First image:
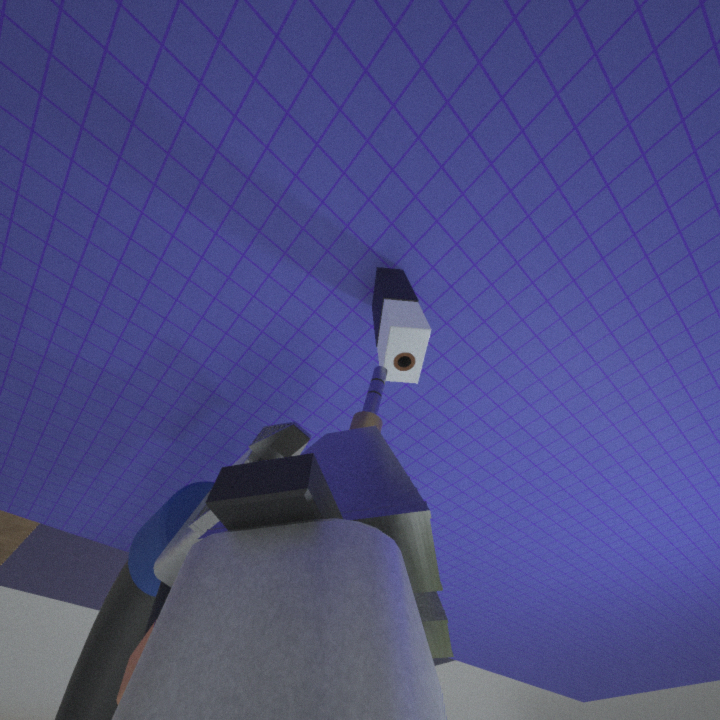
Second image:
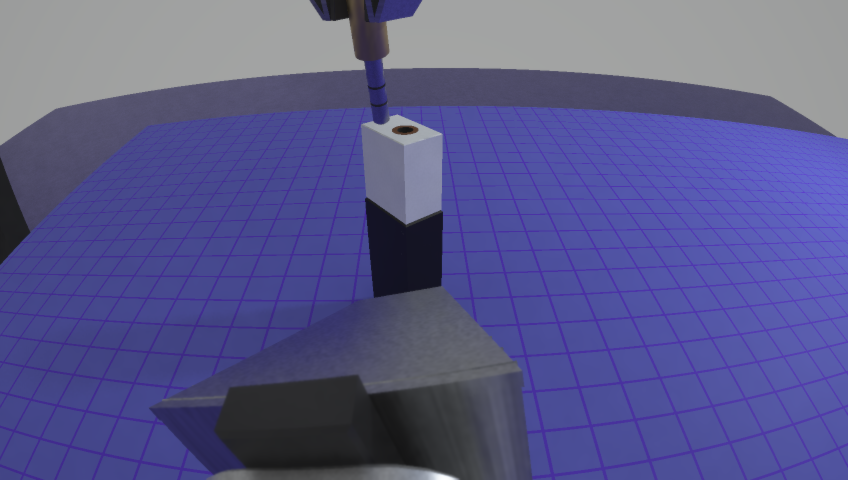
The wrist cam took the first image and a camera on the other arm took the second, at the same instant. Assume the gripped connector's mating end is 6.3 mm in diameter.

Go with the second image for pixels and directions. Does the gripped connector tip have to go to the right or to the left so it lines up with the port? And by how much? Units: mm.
Right, 9 mm

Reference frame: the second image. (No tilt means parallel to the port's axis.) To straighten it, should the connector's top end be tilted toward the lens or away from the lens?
Away from the lens, 16.7 degrees.

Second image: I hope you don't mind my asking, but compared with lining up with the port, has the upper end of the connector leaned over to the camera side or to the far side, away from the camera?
Camera side

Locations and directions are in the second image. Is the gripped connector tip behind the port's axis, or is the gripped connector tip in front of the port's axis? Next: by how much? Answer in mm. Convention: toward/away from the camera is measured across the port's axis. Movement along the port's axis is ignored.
In front, 7 mm

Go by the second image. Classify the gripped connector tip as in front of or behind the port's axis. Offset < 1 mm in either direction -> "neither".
In front

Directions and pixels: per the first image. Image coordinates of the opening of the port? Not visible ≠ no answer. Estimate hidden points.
(404, 361)

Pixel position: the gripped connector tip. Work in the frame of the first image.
(381, 369)

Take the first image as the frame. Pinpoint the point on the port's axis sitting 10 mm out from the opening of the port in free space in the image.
(407, 373)

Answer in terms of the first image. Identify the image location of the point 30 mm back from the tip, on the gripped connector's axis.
(367, 421)

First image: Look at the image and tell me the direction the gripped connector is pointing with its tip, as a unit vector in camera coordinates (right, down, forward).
[0.24, -0.66, 0.71]

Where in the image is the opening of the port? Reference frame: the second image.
(405, 129)

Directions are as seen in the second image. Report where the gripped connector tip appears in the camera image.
(381, 121)

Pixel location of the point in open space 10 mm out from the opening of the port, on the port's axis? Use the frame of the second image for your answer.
(404, 106)

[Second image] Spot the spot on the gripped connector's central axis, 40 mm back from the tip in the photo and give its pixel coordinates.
(368, 27)

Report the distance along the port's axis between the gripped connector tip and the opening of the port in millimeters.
7 mm

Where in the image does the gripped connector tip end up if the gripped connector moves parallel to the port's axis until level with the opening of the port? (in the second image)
(382, 137)

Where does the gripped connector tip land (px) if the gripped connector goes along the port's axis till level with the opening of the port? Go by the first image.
(380, 361)
